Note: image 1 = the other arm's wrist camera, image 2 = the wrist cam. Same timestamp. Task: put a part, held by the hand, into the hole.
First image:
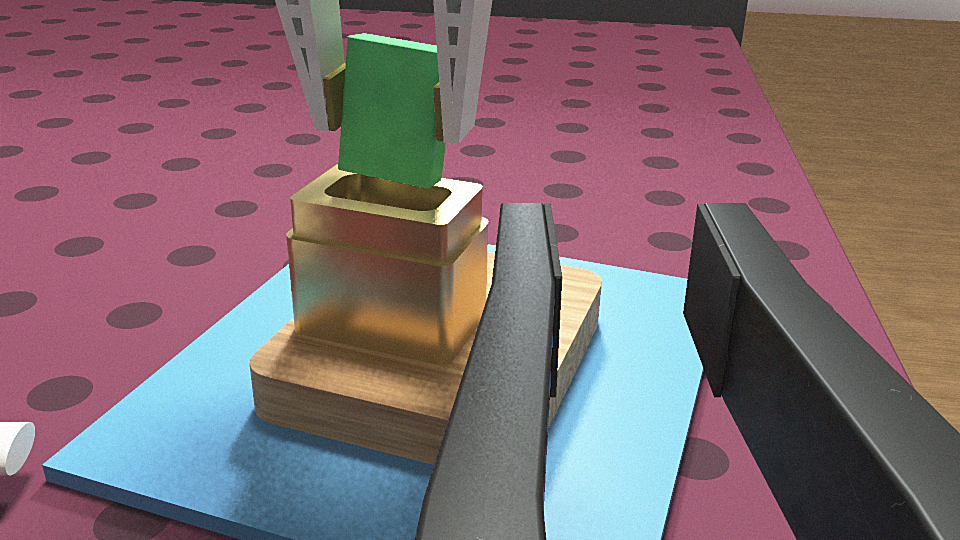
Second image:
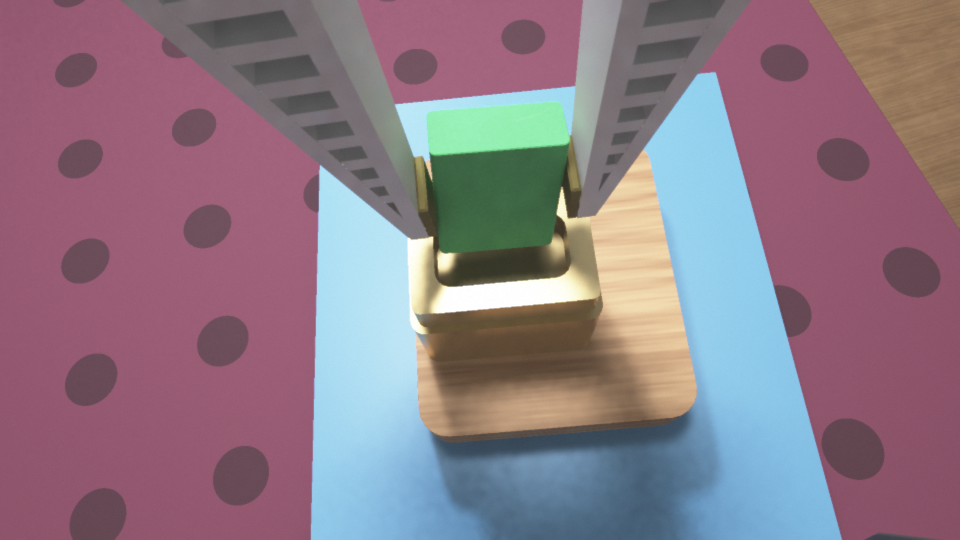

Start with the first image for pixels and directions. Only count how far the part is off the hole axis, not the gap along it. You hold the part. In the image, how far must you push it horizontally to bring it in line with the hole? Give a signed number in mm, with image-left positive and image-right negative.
+1 mm

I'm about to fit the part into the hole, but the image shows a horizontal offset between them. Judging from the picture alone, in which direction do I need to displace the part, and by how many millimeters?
Left, 1 mm.

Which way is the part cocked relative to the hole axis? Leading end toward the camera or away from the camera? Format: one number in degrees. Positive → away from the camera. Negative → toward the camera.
-6

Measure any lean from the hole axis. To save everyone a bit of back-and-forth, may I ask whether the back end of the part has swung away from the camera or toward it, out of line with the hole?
Away

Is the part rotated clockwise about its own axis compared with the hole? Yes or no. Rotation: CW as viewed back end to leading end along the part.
no

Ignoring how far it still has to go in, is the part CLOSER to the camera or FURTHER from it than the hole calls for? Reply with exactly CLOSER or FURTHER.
FURTHER

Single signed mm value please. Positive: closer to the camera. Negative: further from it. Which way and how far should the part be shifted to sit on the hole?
4

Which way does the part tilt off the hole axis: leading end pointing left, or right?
left
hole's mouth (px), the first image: [388, 191]
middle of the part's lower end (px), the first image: [389, 174]
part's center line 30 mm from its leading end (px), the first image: [399, 73]
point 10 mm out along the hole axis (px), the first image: [387, 159]
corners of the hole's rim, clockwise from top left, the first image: [318, 194], [348, 172], [456, 189], [432, 213]
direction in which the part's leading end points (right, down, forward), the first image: [-0.13, 0.93, 0.35]
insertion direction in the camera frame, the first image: [-0.02, 0.89, 0.46]
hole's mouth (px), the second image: [500, 249]
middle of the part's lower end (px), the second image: [494, 229]
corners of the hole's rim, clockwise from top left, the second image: [431, 223], [563, 210], [573, 276], [435, 289]
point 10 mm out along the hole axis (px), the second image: [499, 233]
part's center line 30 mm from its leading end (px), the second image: [496, 154]
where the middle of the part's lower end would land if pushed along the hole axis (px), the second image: [494, 235]
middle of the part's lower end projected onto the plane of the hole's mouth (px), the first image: [390, 186]

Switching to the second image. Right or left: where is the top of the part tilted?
right

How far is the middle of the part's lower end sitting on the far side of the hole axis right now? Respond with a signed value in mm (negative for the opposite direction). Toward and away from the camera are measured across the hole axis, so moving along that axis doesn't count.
4

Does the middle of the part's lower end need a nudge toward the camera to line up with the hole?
yes
